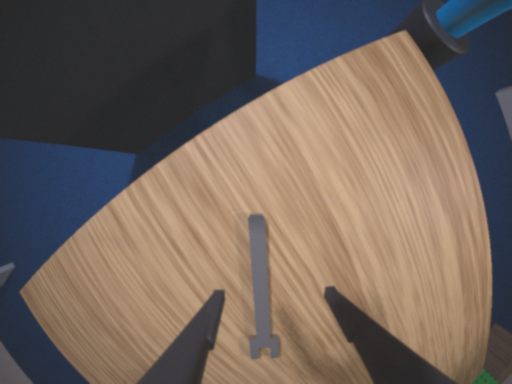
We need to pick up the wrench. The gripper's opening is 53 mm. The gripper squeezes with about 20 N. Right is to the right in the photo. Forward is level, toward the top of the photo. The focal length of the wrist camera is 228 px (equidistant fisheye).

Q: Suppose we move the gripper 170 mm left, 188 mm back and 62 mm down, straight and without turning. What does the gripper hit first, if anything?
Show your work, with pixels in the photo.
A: Path of the gripper's tip: [275, 295] to [129, 378]
Height above the table: 90 mm to 29 mm
Nothing is in the way.
Answer: Nothing

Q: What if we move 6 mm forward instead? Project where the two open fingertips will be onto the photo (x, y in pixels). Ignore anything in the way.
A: [224, 285] and [325, 282]

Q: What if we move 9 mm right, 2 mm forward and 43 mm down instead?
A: [245, 262] and [319, 260]

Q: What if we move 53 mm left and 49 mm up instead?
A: [88, 334] and [210, 360]

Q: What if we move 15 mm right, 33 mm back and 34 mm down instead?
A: [254, 310] and [326, 306]

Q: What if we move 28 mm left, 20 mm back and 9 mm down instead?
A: [184, 312] and [271, 315]

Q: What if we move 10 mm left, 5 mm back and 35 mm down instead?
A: [217, 274] and [295, 274]
